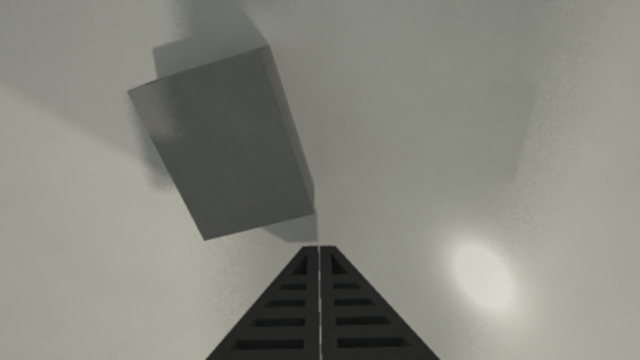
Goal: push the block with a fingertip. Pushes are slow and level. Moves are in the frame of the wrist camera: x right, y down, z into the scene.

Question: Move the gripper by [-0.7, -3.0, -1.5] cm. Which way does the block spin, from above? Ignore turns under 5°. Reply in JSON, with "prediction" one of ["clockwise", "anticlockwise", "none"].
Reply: {"prediction": "anticlockwise"}
